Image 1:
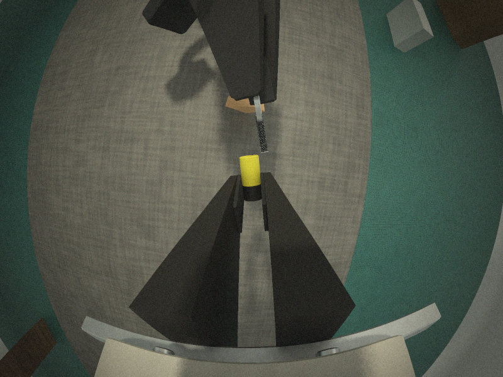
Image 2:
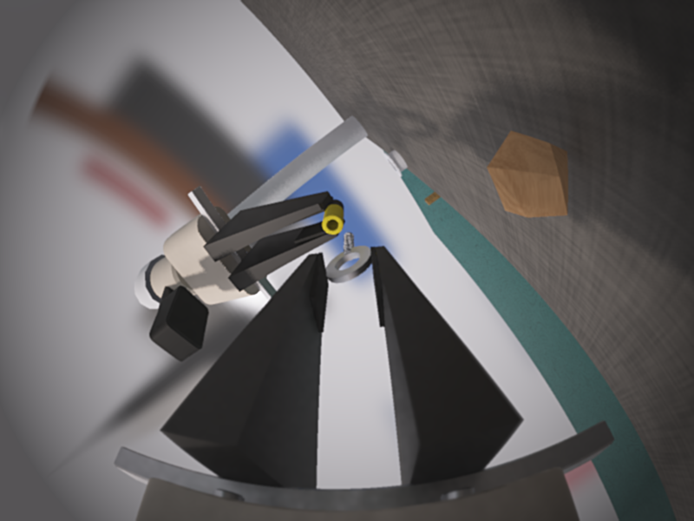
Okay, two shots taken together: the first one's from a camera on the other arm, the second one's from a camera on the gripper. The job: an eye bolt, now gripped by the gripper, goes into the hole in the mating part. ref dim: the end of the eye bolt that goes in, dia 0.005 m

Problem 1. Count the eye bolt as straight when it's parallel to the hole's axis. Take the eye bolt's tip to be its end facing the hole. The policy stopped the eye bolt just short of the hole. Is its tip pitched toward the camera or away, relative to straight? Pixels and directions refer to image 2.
Its tip is pitched away from the camera.
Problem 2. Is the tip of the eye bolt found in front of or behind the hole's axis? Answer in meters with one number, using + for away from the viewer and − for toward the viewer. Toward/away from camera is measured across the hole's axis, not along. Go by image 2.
0.0053
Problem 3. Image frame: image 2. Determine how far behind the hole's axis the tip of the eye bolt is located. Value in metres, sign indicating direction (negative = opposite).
0.0053
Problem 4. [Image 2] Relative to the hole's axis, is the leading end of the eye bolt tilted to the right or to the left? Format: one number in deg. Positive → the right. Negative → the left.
0.5
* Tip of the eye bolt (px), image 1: [264, 152]
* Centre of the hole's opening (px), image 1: [248, 156]
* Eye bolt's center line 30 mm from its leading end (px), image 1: [256, 100]
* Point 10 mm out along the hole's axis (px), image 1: [246, 137]
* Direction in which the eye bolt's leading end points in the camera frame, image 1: [0.15, 0.96, 0.22]
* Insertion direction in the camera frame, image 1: [0.10, 0.96, 0.24]
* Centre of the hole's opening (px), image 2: [332, 225]
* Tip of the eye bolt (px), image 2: [349, 236]
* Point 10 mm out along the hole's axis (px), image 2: [331, 234]
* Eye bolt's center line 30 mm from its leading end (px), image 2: [349, 266]
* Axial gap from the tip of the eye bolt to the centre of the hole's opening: 0.0010 m
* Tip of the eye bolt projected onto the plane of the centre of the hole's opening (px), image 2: [349, 235]
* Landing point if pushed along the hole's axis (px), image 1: [264, 153]
